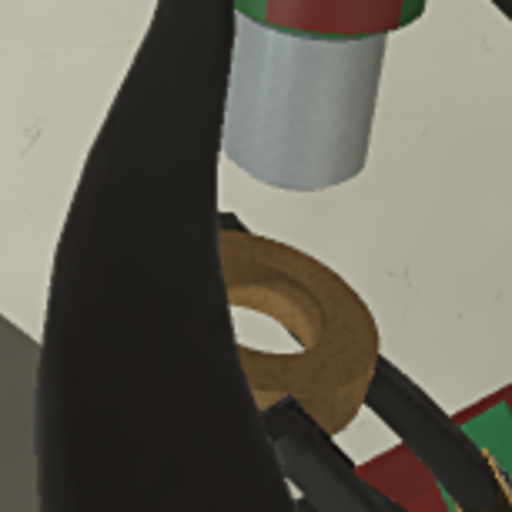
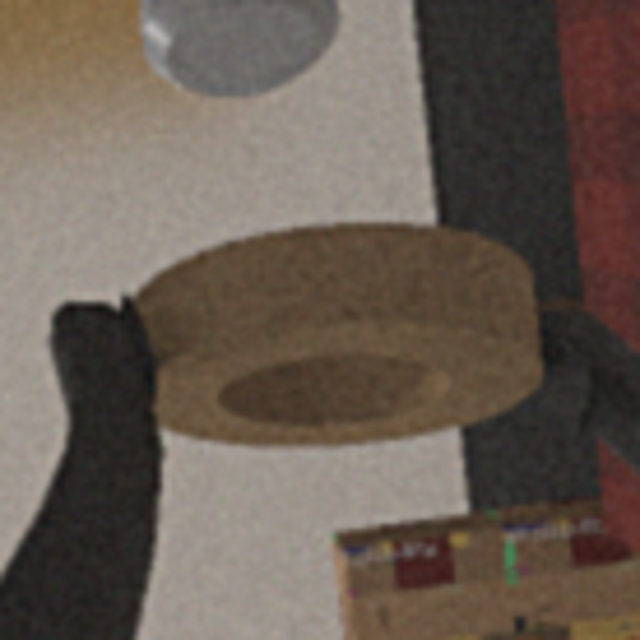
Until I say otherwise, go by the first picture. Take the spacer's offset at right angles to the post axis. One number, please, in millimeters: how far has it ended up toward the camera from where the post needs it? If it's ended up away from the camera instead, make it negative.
-5 mm
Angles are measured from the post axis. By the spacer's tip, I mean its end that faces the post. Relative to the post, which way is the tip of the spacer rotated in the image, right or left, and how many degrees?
Right, 7 degrees
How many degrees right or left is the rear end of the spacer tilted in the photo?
7° left.
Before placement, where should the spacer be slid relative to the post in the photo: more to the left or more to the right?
It should be slid more to the right.
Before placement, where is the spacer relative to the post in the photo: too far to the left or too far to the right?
It's too far to the left.
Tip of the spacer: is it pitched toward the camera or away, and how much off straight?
Away, 2°
